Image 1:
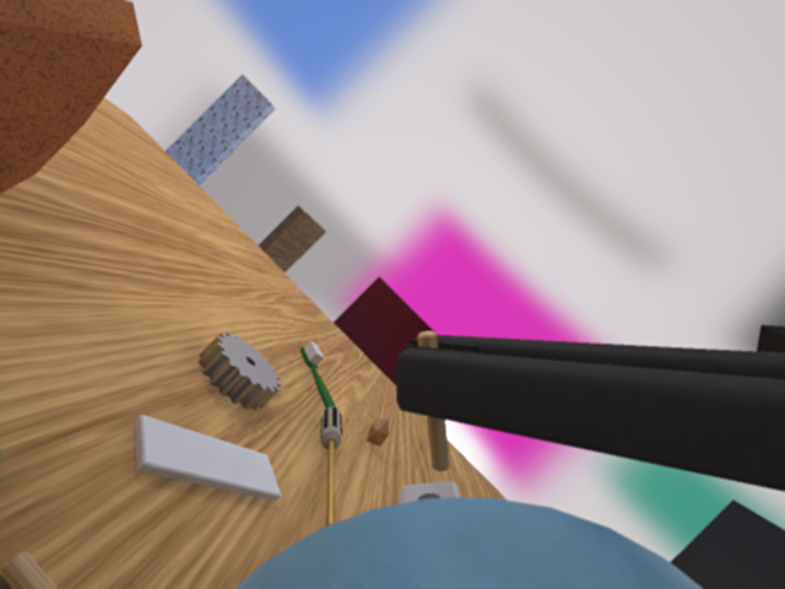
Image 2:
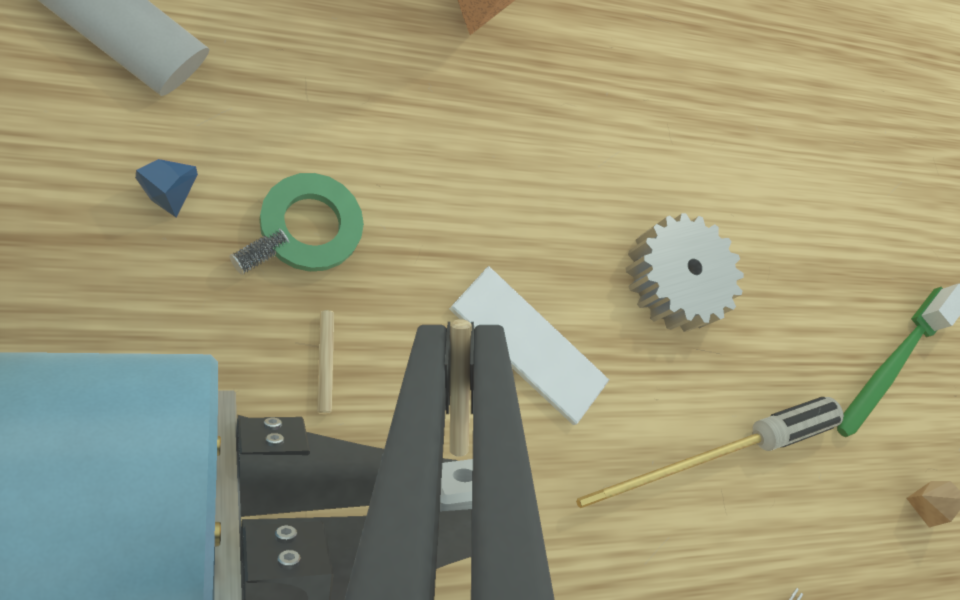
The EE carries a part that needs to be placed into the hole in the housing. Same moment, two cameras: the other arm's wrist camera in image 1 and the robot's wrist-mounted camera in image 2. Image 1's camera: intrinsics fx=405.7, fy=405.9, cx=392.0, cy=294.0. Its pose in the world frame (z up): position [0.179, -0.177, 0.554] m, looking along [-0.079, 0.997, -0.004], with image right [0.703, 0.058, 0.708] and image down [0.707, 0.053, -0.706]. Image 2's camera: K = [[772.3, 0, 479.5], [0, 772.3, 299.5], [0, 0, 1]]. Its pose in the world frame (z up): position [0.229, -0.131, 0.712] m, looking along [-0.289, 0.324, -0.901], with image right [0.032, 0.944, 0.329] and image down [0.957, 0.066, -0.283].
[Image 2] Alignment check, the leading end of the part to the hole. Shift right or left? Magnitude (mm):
1.6 mm right
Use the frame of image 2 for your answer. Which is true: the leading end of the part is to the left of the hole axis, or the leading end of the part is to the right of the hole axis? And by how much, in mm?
1.6 mm left
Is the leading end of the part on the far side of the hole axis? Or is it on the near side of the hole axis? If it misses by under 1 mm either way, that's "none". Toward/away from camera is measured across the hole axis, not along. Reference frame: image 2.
Near side
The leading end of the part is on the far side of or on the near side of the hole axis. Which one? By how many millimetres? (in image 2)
4.8 mm to the near side
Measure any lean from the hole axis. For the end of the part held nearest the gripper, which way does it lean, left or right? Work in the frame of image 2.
left
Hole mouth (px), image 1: (428, 499)
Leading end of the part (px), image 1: (441, 467)
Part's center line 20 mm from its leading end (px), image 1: (433, 390)
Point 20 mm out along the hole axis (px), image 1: (419, 424)
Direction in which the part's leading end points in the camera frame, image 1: [0.11, 0.99, 0.10]
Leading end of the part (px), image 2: (459, 452)
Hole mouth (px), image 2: (464, 475)
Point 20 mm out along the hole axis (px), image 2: (468, 405)
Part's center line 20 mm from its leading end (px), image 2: (460, 379)
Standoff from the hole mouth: 9.7 mm
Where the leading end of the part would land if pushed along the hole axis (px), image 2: (457, 486)
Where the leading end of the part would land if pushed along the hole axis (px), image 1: (445, 504)
